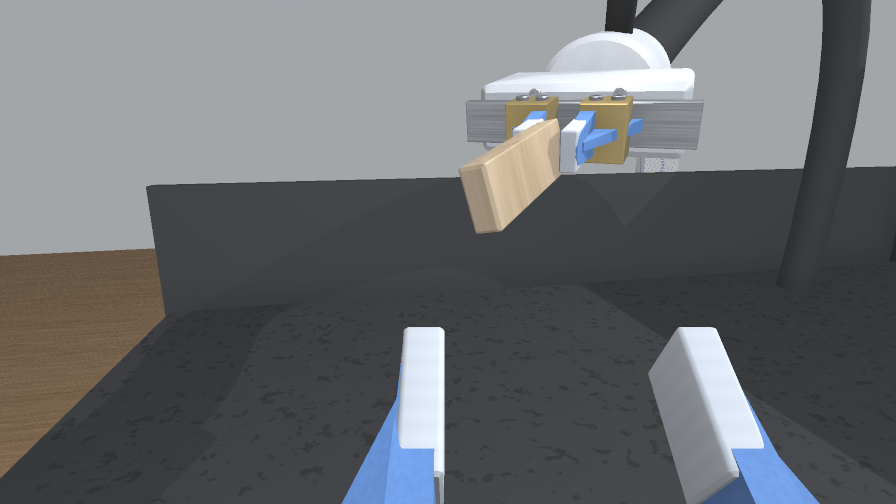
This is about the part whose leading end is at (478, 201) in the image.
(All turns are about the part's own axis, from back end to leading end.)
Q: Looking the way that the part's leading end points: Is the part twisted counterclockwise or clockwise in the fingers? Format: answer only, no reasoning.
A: clockwise
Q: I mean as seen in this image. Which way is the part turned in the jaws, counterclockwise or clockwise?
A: counterclockwise
